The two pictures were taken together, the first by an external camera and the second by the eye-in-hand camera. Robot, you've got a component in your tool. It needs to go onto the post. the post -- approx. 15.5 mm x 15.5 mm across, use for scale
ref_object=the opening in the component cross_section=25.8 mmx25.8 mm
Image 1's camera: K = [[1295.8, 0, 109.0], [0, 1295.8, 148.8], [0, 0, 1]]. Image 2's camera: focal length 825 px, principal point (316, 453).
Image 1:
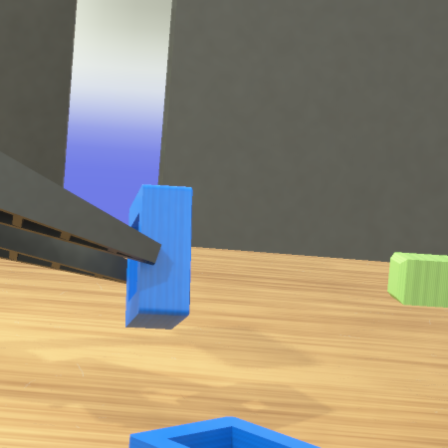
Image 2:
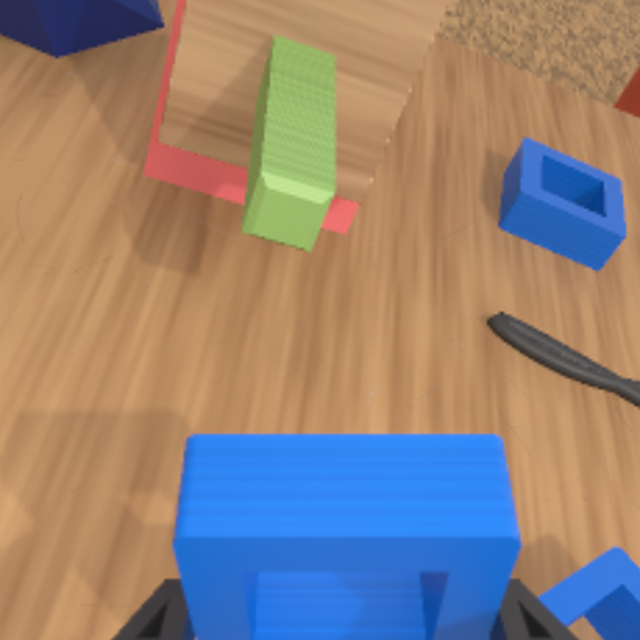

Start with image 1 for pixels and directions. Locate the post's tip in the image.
(393, 277)
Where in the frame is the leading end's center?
(181, 260)
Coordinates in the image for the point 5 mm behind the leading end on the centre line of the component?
(166, 259)
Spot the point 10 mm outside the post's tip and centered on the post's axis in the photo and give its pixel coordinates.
(364, 275)
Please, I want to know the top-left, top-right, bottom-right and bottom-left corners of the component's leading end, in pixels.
(192, 186), (189, 315), (171, 330), (174, 211)
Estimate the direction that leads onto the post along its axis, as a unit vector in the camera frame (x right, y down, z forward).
[1.00, 0.07, 0.06]
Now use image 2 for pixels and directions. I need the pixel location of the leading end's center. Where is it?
(340, 521)
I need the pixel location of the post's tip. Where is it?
(286, 219)
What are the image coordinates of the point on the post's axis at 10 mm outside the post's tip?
(284, 249)
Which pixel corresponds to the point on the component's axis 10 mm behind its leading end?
(342, 581)
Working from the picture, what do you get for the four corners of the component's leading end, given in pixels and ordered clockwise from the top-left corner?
(183, 432), (505, 432), (461, 590), (214, 590)
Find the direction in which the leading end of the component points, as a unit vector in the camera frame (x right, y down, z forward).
[0.00, -0.78, 0.62]
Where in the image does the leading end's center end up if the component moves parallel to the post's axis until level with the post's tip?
(339, 222)
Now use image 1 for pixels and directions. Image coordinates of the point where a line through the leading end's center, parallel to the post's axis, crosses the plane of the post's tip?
(402, 274)
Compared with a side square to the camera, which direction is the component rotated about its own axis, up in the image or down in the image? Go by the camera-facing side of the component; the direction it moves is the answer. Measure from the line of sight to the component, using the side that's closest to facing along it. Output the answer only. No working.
Up
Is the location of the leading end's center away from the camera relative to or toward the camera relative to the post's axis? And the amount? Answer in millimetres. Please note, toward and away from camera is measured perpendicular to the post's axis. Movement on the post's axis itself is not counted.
10.8 mm toward
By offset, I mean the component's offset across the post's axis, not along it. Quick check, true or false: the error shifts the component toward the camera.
True
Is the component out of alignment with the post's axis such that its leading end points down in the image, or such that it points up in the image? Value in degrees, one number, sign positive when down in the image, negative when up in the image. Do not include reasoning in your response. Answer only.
-1
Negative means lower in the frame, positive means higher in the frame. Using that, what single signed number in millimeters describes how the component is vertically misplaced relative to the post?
+1.1 mm
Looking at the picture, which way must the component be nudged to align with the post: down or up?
Down
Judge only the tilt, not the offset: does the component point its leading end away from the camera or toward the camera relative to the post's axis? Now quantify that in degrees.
1 degree away
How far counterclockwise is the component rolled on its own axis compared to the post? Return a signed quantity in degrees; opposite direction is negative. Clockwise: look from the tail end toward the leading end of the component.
19
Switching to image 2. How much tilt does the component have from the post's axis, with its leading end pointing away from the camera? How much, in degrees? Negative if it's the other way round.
-1
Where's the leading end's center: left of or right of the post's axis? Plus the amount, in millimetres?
10.9 mm right
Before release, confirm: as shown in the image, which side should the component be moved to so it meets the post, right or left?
Left
